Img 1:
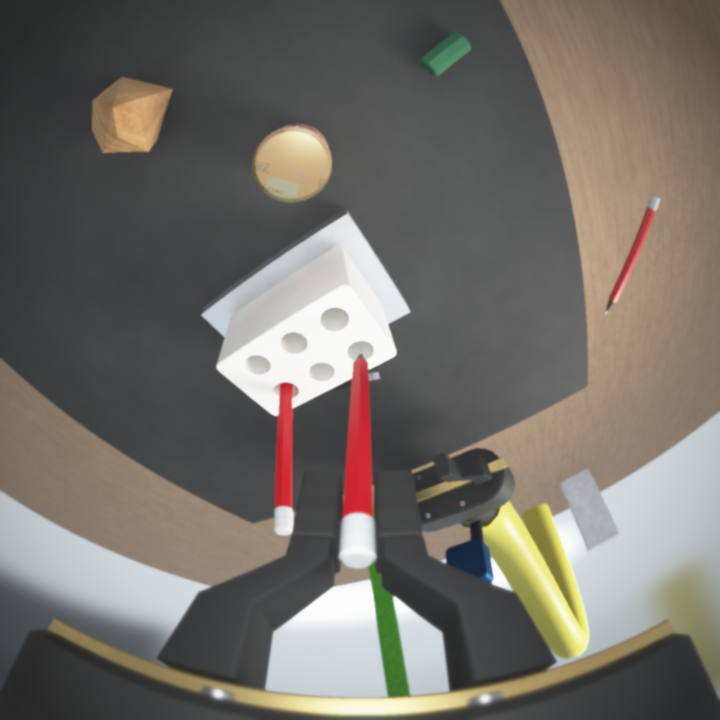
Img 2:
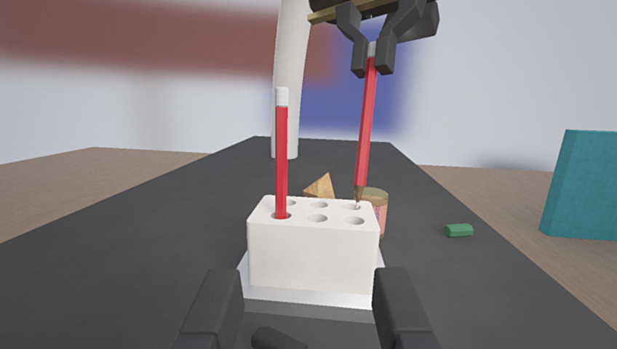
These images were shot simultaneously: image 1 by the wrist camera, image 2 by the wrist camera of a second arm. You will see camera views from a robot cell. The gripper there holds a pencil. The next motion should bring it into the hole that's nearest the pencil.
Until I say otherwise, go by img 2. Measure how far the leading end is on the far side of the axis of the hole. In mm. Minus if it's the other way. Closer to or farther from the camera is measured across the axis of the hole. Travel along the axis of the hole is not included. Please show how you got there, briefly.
Img 2: leading end at [357, 208], hole at [353, 220]
Img 1: leading end at [360, 352], hole at [360, 351]
Let g be the gap along the axis, d the offset away from img 2's camera, and s the offset to the right in img 2
s ≈ 1.7 mm
In img 2 it looks 8.8 mm out along the axis: 0.91 g + 0.4 d = 8.8
In img 1 it looks 0.6 mm out along the axis: 0.65 g - 0.73 d - 0.22 s = 0.6
Solving: g = 7.4 mm, d = 5.2 mm
Answer: 5.2
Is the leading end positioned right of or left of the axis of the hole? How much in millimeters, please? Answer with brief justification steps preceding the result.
Leading end at [357, 208], hole at [353, 220]
Gap along the axis ≈ 7.4 mm
Pushed straight in, it lands at [356, 217]
Its miss has a component of 2.4 px right
Scale that way ≈ 1.38 px/mm
Offset = 2.4 / 1.38 = 1.7 mm
Answer: right, 1.7 mm
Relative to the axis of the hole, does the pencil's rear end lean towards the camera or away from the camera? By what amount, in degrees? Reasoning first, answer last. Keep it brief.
If it were straight, the pencil would be seen about 69° from end-on
It's seen about 88° from end-on
Its rear end leans 88 - 69 = 19° away from the camera, so its leading end points towards the camera
Answer: away, 19°
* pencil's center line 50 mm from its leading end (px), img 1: [360, 399]
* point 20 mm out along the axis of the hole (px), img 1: [364, 376]
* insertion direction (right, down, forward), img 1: [-0.12, -0.66, 0.74]
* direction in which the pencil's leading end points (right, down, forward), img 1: [0.01, -0.40, 0.92]
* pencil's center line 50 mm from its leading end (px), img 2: [364, 141]
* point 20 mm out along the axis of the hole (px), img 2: [355, 194]
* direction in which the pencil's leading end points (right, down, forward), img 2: [-0.12, 0.99, -0.07]
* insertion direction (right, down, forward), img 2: [-0.03, 0.96, 0.26]
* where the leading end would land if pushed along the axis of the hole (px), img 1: [359, 344]
